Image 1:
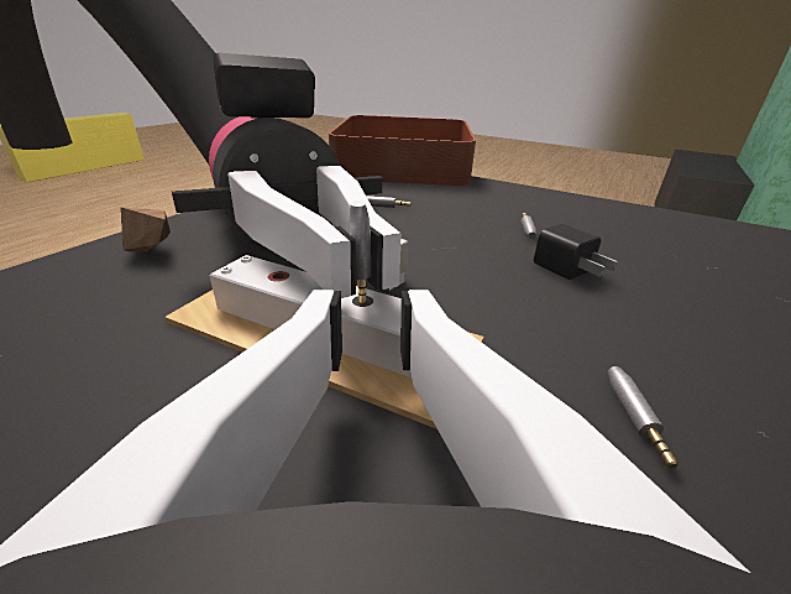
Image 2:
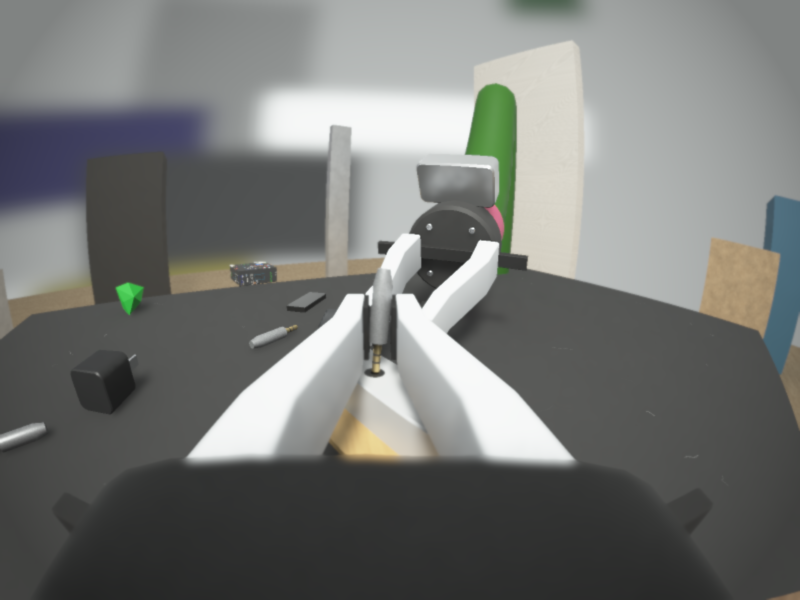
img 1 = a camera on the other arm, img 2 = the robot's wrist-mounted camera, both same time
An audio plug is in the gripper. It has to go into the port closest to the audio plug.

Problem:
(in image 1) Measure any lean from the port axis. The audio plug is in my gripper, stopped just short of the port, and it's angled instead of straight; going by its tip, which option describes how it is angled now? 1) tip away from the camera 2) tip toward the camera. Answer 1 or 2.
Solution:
1
